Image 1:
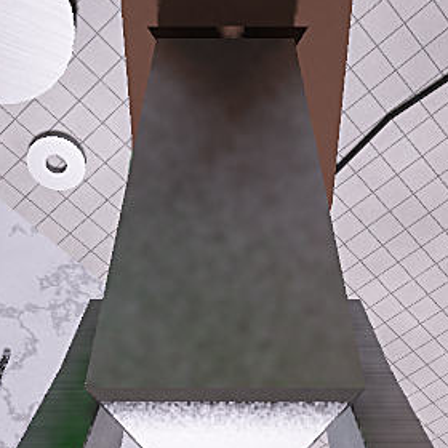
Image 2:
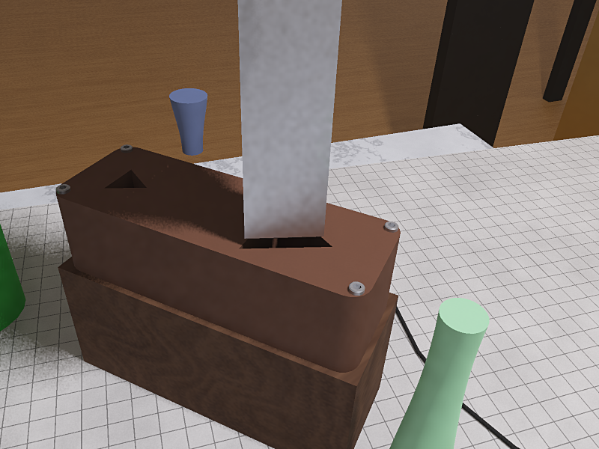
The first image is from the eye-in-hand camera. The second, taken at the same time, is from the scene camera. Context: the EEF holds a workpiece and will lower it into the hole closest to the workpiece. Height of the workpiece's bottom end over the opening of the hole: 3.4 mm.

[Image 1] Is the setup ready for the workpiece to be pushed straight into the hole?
Yes. It's lined up and straight, so slide it straight in.
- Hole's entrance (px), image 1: (227, 72)
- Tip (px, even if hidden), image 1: (225, 75)
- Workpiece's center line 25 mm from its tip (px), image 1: (225, 113)
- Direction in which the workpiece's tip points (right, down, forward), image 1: [0.00, -0.64, 0.77]
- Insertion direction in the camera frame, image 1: [0.00, -0.65, 0.76]
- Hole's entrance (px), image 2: (284, 231)
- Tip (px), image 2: (282, 226)
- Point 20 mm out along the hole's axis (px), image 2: (285, 195)
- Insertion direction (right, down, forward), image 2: [-0.05, 0.81, 0.59]
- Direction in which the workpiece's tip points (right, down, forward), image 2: [-0.04, 0.81, 0.58]
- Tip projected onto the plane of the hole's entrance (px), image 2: (282, 231)
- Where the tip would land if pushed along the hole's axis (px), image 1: (225, 71)
